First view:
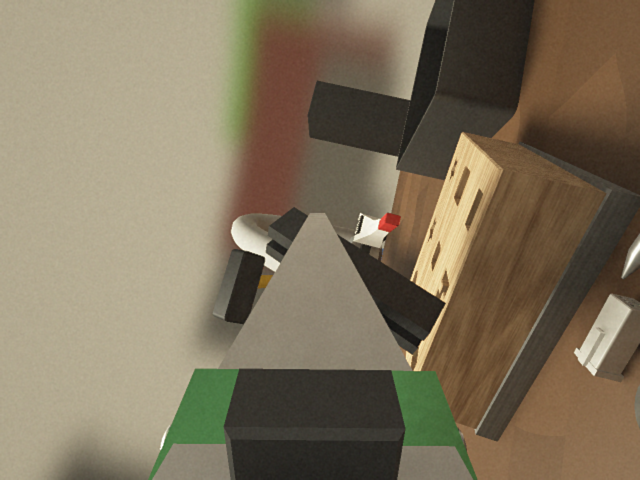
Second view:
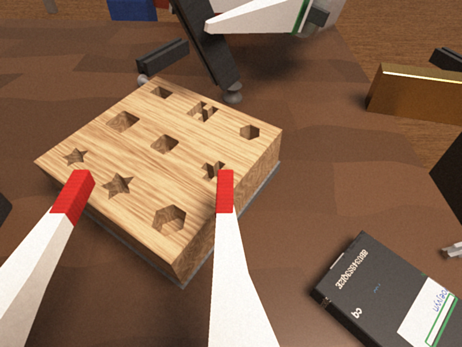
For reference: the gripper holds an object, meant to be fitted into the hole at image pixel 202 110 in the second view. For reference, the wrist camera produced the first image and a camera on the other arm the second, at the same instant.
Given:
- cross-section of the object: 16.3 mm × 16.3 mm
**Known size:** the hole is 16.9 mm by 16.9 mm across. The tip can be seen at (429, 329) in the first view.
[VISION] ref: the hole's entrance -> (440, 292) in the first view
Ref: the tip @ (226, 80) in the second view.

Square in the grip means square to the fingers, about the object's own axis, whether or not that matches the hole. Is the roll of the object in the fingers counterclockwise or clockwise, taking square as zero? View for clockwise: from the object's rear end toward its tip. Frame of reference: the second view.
clockwise
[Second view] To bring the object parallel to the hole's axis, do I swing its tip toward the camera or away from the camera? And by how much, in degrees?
4 deg toward
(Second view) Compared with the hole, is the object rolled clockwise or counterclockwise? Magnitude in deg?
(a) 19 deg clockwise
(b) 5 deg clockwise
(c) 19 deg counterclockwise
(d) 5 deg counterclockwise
a
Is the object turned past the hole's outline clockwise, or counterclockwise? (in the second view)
clockwise
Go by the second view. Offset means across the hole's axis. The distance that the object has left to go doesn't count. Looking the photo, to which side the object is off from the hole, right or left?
Right
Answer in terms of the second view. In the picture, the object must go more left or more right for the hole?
More left
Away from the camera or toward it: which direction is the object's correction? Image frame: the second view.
Toward the camera.
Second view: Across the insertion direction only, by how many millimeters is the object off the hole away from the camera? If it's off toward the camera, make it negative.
+24 mm
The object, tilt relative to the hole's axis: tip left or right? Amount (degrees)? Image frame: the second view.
19 deg right
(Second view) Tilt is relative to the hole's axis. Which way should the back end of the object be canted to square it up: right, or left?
It should be canted right.
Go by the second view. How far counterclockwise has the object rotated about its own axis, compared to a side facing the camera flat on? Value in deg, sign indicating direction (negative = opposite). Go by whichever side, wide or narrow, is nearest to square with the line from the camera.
20
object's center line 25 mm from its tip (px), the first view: (371, 291)
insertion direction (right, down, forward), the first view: [0.96, 0.26, -0.13]
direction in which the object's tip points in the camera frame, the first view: [0.81, 0.52, -0.28]
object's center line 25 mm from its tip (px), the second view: (213, 52)
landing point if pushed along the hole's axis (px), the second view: (227, 88)
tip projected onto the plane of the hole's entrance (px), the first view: (447, 334)
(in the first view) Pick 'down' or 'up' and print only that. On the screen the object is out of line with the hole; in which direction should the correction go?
up
